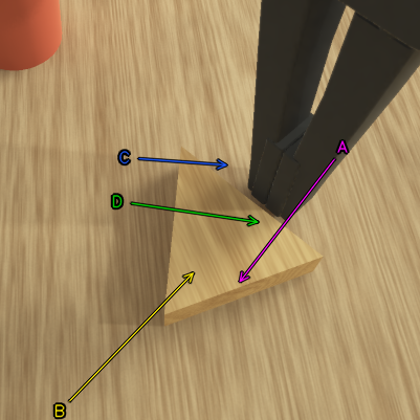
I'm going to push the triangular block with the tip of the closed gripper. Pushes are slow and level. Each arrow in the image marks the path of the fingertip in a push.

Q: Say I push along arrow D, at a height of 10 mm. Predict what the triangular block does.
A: It slides, and turns clockwise by about 55° (seen from above).

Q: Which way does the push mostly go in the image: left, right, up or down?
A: right

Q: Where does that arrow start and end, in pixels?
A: From (131, 203) to (257, 222)
